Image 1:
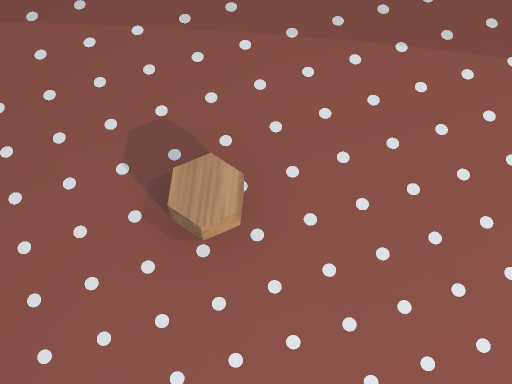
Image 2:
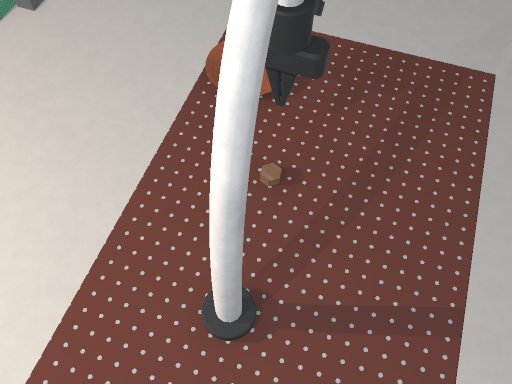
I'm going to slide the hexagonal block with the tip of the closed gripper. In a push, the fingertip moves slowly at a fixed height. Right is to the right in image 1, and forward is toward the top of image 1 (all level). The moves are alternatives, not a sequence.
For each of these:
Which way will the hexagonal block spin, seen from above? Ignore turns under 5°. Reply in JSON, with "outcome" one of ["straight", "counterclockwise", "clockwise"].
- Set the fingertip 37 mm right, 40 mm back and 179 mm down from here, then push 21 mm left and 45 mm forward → {"outcome": "clockwise"}
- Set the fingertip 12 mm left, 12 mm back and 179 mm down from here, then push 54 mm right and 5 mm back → {"outcome": "counterclockwise"}
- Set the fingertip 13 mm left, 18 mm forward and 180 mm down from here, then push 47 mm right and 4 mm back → {"outcome": "clockwise"}
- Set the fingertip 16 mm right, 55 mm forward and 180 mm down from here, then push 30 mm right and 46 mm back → {"outcome": "clockwise"}
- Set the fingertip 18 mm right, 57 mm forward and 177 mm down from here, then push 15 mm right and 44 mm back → {"outcome": "clockwise"}
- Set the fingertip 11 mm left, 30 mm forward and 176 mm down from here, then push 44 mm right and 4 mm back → {"outcome": "clockwise"}
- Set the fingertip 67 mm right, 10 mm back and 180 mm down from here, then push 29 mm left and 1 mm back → {"outcome": "clockwise"}
